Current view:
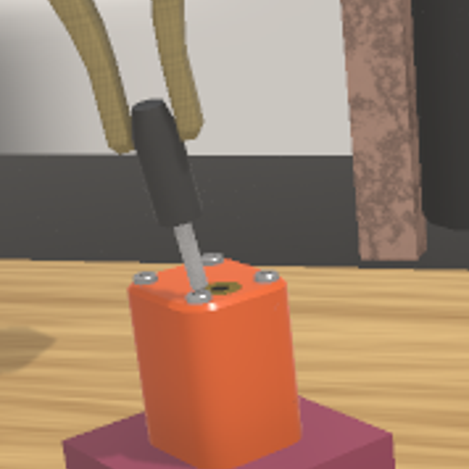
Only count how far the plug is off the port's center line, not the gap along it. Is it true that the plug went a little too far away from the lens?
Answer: No

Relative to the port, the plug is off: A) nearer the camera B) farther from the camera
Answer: A

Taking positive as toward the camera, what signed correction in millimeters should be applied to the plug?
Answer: -4.5 mm

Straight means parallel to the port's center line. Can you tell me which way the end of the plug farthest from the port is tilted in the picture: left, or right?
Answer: Left

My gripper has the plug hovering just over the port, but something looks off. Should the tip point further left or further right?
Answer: Further left.

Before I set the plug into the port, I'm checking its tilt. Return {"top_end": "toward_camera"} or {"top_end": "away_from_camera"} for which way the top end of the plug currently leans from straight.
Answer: {"top_end": "toward_camera"}

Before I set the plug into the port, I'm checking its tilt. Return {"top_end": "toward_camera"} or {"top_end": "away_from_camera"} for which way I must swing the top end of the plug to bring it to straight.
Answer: {"top_end": "away_from_camera"}

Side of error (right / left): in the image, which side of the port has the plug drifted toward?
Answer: Left

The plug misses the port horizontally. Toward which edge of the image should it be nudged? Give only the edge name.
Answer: right

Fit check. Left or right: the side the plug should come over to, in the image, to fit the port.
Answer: Right
